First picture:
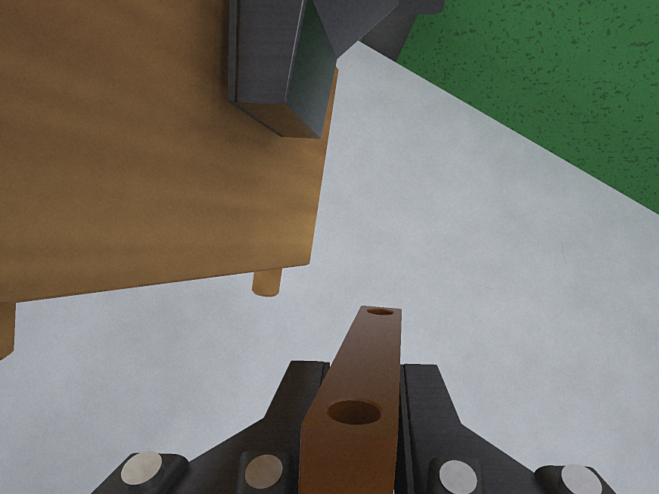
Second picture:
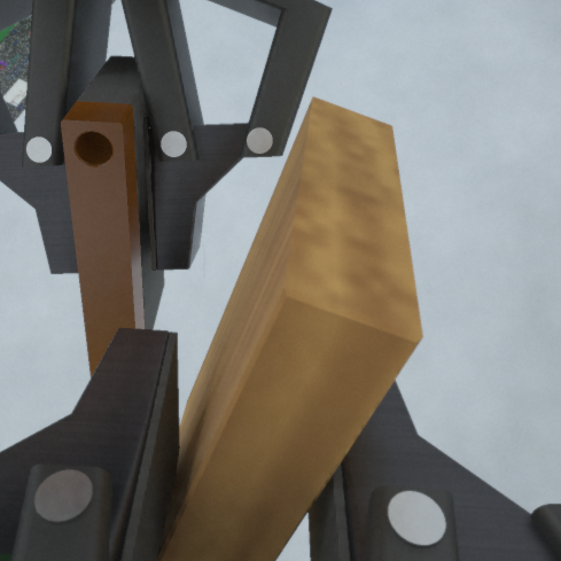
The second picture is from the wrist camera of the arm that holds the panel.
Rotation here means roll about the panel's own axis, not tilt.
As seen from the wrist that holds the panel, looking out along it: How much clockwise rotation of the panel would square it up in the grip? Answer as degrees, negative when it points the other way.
-16
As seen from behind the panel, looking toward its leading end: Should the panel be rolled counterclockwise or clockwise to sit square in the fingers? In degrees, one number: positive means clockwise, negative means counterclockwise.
-16
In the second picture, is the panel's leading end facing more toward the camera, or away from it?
Away
